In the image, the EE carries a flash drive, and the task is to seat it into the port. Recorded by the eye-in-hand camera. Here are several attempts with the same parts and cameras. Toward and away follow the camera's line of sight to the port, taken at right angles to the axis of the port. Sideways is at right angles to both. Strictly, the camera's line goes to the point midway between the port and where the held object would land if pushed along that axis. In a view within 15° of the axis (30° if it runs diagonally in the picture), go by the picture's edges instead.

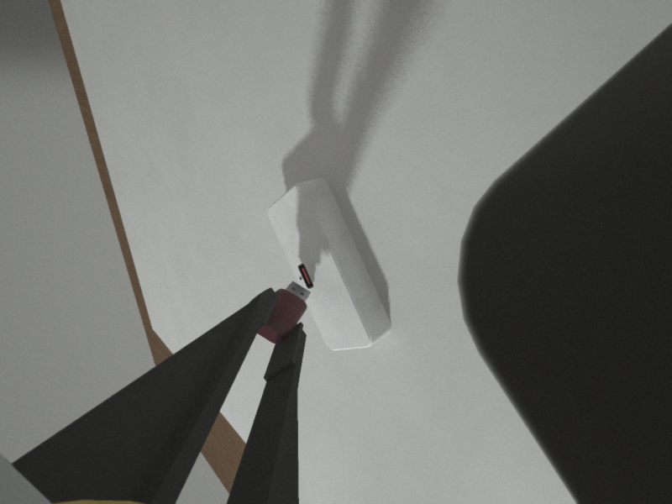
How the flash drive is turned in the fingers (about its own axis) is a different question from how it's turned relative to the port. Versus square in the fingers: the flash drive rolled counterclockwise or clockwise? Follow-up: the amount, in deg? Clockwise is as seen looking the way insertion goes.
Counterclockwise, 29°

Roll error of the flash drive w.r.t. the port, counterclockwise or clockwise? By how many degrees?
Counterclockwise, 29°
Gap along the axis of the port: 6.3 mm

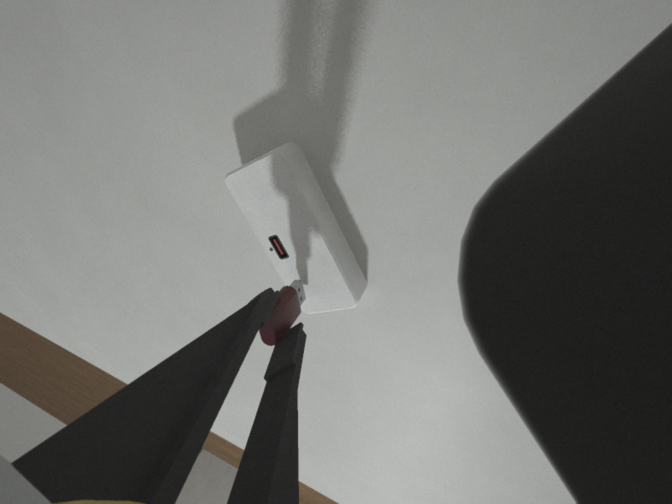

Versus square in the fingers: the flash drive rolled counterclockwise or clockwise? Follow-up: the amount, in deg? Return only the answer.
Clockwise, 26°

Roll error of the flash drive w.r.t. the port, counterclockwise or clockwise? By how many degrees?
Clockwise, 16°
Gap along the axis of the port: 3.7 mm

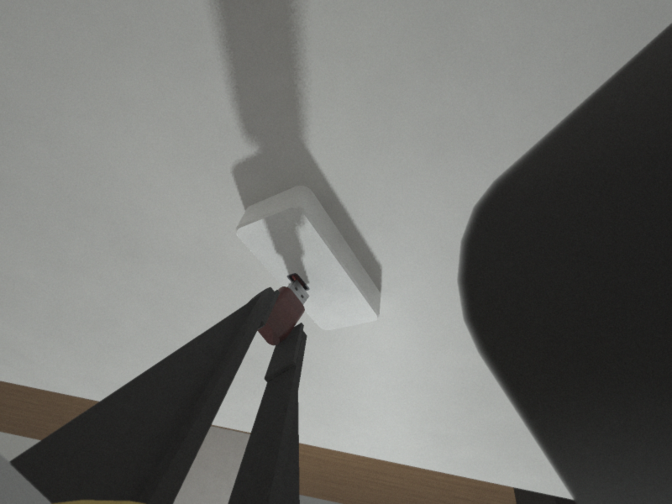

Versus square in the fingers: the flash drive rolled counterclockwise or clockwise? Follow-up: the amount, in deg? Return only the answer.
Counterclockwise, 2°

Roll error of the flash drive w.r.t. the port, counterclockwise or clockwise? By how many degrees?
Counterclockwise, 12°
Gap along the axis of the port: 2.2 mm

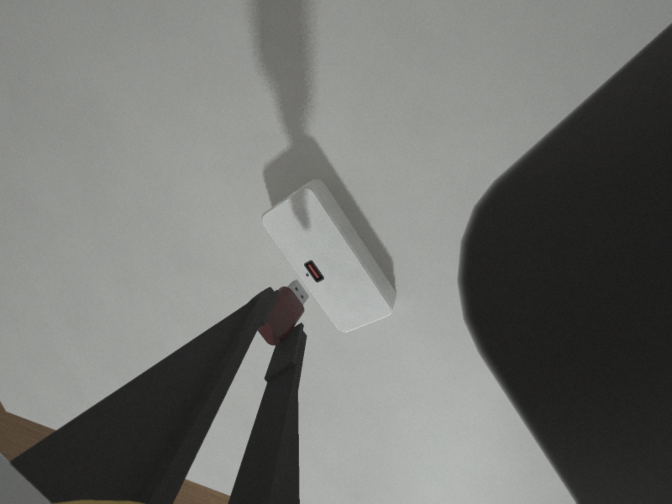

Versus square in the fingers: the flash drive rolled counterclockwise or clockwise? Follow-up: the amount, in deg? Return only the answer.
0°

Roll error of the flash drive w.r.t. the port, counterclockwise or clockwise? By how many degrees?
0°
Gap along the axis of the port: 21.3 mm

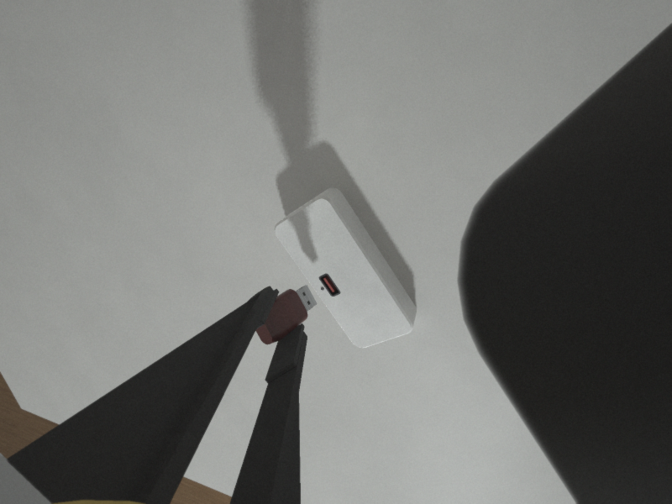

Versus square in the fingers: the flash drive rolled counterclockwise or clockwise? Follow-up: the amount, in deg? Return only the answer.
0°

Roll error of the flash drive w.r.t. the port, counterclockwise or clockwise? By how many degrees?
0°
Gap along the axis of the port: 12.1 mm
